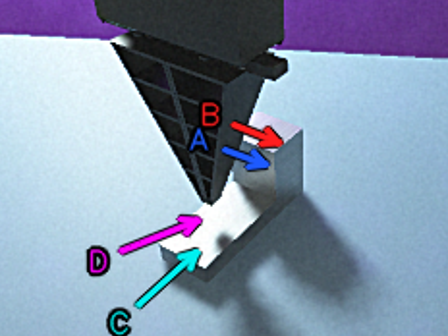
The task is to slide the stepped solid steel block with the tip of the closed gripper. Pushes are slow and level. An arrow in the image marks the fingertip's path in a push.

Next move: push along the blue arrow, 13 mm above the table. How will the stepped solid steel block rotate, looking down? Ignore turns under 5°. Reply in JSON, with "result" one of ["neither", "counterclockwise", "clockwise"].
{"result": "clockwise"}
